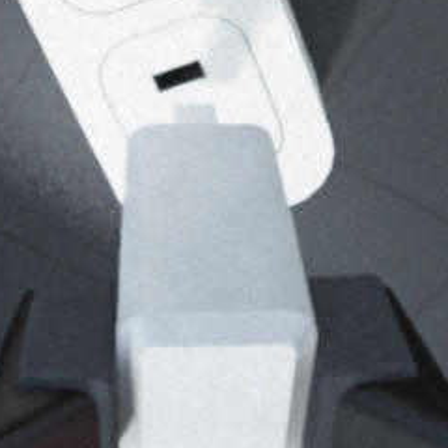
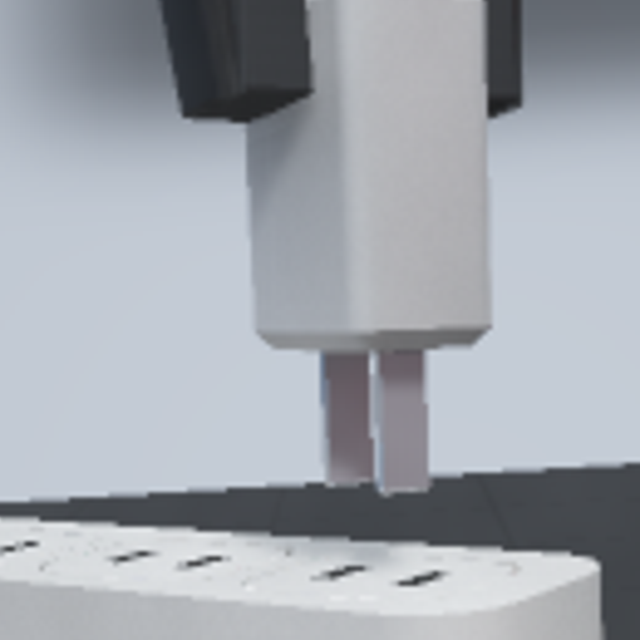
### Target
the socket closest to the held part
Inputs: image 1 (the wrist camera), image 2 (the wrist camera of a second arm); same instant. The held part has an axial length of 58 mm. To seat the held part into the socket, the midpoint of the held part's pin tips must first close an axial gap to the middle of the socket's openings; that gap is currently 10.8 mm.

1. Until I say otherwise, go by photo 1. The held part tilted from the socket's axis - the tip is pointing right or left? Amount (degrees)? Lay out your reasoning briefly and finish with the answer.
Tip at [193, 143]
50 mm back along its center line: [210, 378]
If it were straight, that would be at [191, 383]
The difference has a component of 18.8 px right
At about 9.42 px/mm, that's 18.8 / 9.42 = 2.0 mm
Its tail end leans asin(2.0 / 50) = 2° that way, so its tip points left
Answer: 2 degrees left
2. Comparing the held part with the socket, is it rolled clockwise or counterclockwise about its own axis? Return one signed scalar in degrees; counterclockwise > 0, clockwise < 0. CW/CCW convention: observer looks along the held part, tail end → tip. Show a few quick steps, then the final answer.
Across its tip, its midline runs from [172, 143] to [213, 143]
Matched to the socket, that would run from [173, 150] to [212, 136]
So it's rolled about 22° clockwise
Answer: -22
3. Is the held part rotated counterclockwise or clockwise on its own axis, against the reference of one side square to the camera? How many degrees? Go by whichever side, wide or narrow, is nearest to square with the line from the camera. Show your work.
Across its tip, its midline runs from [172, 143] to [213, 143]
Square to the camera, that would run from [172, 145] to [213, 141]
So it's rolled about 5° clockwise
Answer: 5 degrees clockwise
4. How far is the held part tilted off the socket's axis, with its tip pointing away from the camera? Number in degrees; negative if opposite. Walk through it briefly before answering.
Tip at [193, 143]
50 mm back along its center line: [210, 378]
If it were straight, that would be at [191, 383]
The difference has a component of 4.5 px towards the camera
At about 6.3 px/mm, that's 4.5 / 6.3 = 0.7 mm
Its tail end leans asin(0.7 / 50) = 1° that way, so its tip points away from the camera
Answer: 1
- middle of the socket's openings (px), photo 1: [193, 108]
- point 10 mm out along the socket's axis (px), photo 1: [193, 140]
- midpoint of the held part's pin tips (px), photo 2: [376, 487]
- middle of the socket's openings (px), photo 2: [381, 575]
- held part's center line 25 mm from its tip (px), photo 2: [368, 278]
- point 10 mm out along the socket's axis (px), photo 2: [376, 494]
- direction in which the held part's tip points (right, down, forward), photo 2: [0.03, 0.99, 0.16]
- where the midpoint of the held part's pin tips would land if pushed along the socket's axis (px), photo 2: [381, 575]
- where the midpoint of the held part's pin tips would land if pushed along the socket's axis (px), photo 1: [193, 108]
